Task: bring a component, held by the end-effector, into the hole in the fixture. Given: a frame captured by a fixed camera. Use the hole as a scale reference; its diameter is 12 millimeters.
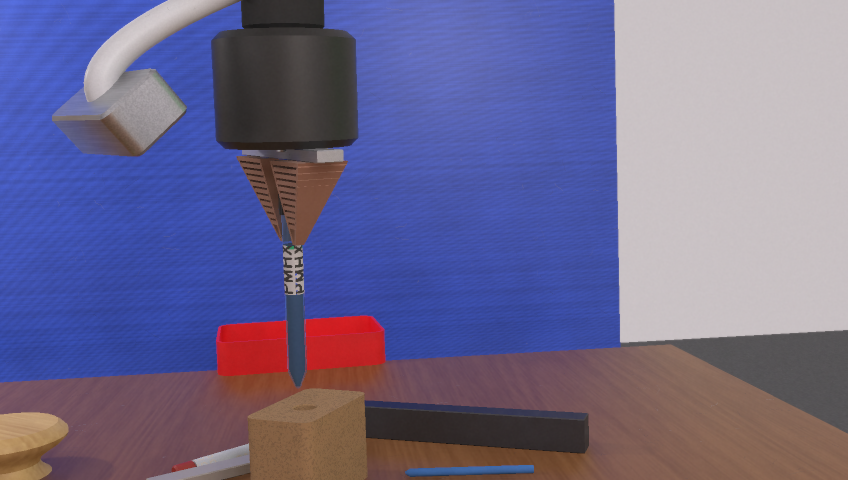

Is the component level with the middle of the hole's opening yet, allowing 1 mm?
no
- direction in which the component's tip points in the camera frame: [0.02, 0.99, 0.15]
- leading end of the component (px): (298, 387)

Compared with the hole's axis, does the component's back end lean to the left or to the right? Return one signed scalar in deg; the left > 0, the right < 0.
0
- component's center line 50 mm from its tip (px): (294, 294)
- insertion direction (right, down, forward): [0.03, 1.00, 0.08]
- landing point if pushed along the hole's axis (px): (299, 407)
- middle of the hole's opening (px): (304, 407)
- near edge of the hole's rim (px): (305, 410)
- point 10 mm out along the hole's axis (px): (304, 388)
